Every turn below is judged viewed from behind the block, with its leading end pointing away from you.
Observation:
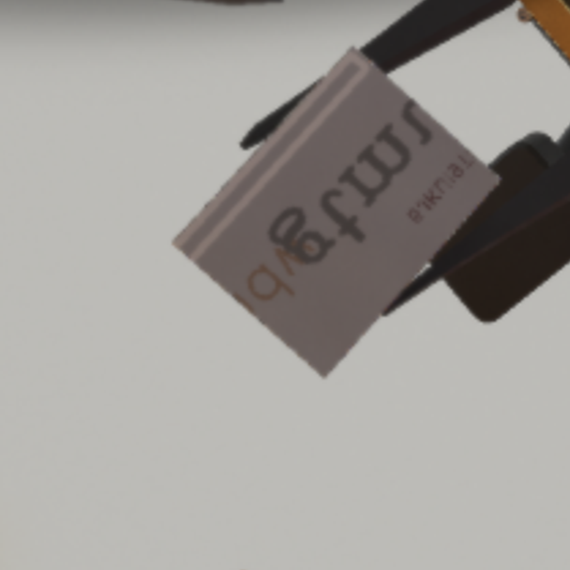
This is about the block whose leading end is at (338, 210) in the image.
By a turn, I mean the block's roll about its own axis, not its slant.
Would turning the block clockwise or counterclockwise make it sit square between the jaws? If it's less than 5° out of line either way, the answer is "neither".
counterclockwise
